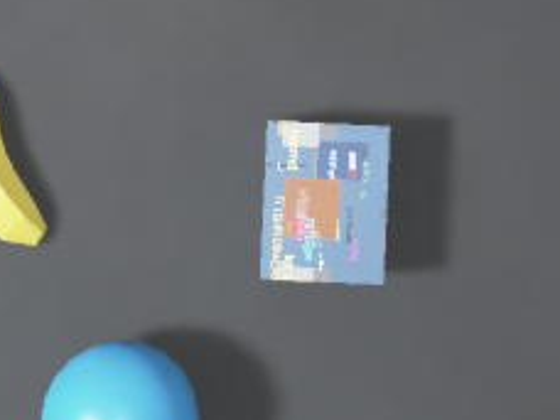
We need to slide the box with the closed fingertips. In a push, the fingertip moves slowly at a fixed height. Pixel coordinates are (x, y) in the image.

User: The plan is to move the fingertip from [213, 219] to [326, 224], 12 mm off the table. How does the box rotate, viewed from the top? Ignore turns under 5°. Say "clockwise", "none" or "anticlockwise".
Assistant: anticlockwise

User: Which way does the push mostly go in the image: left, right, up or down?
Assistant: right
